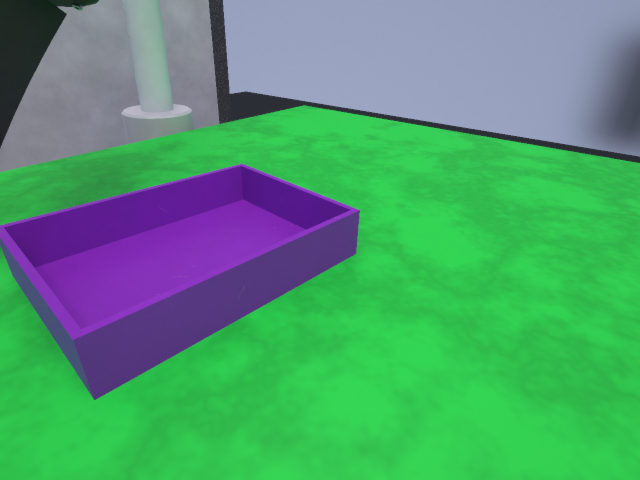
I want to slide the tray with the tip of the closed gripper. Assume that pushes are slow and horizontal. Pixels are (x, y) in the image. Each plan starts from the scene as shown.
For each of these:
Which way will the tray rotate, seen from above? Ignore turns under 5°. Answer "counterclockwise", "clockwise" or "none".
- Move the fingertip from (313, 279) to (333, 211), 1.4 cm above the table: counterclockwise
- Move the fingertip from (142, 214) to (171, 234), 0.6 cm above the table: none
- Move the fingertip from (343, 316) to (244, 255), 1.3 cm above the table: counterclockwise
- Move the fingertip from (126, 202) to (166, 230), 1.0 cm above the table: none
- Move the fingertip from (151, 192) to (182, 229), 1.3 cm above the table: none
